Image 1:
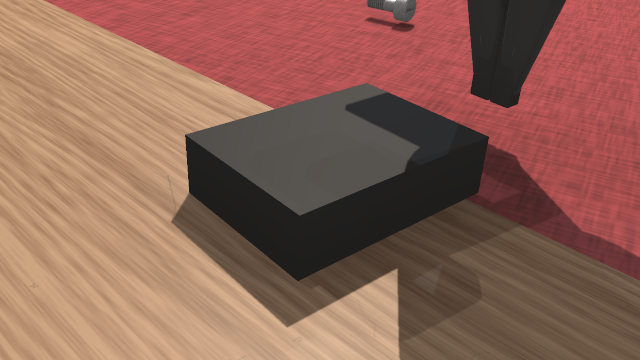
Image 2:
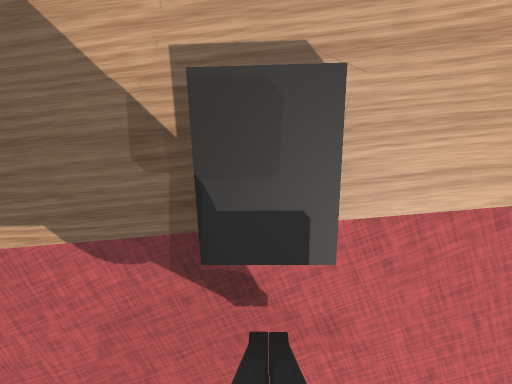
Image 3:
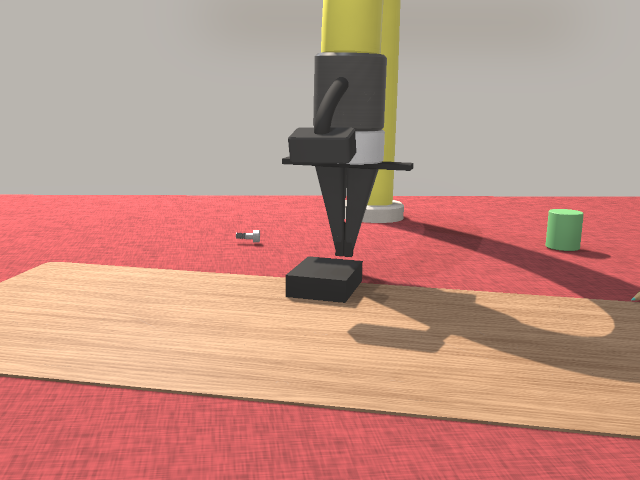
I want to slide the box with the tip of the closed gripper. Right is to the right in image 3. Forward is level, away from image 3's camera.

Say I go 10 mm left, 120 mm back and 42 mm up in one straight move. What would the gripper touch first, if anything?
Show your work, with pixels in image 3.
Path of the gripper's tip: (344, 255) to (338, 240)
Height above the table: 14 mm to 55 mm
Nothing is in the way.
Answer: Nothing
